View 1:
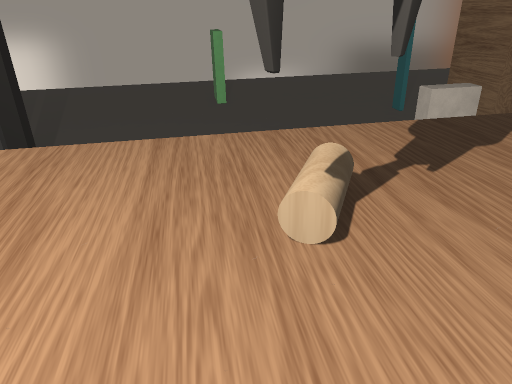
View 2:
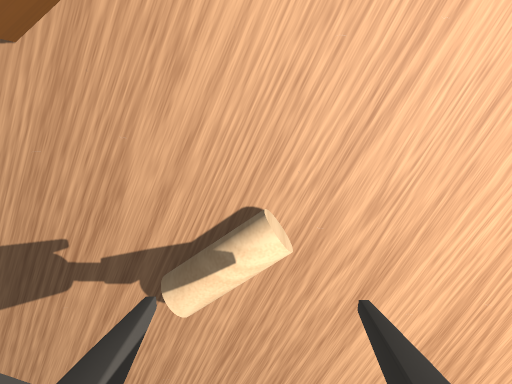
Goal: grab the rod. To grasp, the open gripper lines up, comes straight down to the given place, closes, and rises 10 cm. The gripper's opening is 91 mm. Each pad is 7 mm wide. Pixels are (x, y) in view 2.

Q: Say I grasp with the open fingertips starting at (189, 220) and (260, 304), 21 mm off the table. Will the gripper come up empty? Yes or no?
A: No
